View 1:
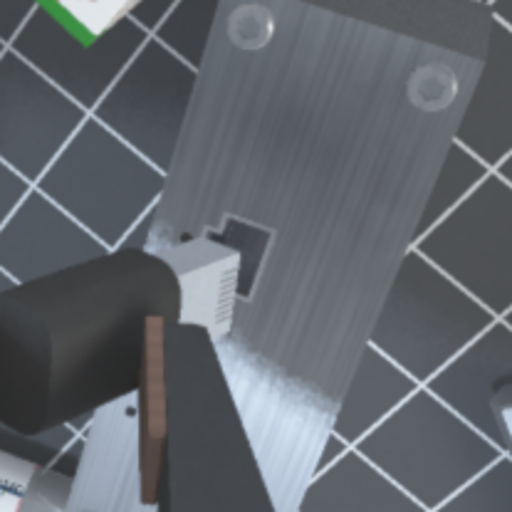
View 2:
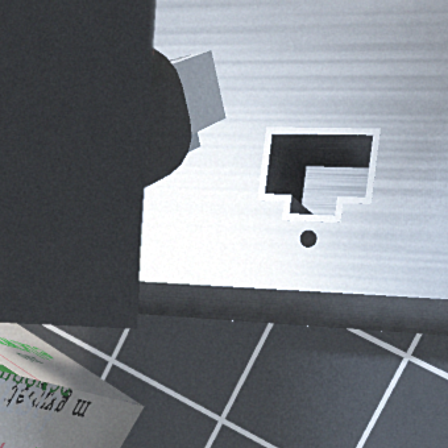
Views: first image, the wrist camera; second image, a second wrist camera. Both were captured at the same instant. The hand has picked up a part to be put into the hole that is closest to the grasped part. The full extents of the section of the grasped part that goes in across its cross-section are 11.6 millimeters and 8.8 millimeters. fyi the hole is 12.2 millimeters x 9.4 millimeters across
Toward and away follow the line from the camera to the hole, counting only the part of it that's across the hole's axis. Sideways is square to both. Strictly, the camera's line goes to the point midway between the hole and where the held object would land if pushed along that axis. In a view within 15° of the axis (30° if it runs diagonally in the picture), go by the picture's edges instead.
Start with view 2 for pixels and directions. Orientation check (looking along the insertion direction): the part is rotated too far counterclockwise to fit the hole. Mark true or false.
True

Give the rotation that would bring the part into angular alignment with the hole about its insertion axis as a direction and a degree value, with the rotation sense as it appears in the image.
clockwise 12 deg

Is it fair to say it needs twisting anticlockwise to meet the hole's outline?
No

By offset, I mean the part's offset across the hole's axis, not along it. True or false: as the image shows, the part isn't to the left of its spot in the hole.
False

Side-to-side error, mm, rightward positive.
-8.6 mm

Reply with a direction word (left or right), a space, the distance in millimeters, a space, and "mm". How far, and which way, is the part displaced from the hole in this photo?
left 8.6 mm

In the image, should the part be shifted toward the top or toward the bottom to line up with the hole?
Toward the bottom

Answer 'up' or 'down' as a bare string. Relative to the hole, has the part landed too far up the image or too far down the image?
up

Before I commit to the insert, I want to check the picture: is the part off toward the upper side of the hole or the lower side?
It's off toward the upper side in the picture.

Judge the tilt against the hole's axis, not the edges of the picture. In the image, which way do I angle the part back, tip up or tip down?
Tip down
